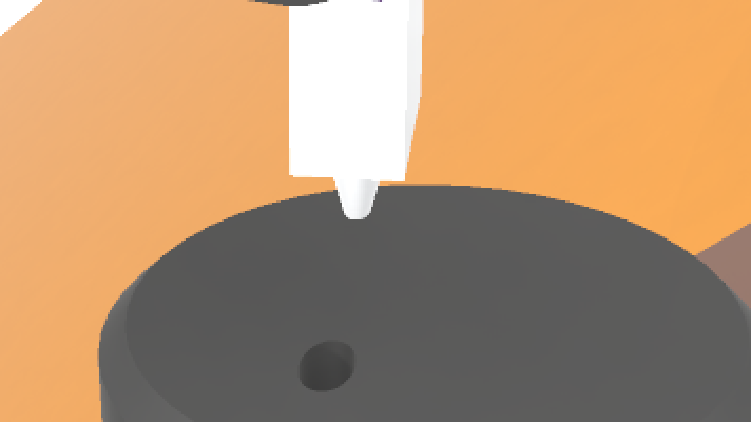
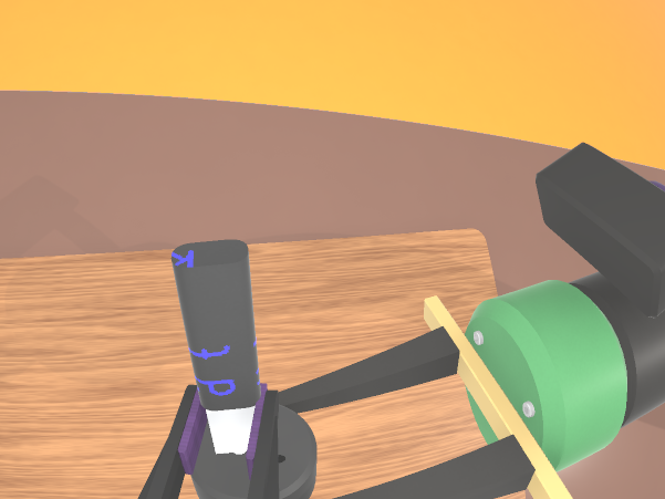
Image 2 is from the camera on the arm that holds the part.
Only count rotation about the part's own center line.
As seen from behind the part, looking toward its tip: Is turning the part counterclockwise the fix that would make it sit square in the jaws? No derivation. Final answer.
No
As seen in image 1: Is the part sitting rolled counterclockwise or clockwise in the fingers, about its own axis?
Counterclockwise
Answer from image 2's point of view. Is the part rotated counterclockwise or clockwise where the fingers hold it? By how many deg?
Counterclockwise, 13 degrees
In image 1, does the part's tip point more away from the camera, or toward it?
Away
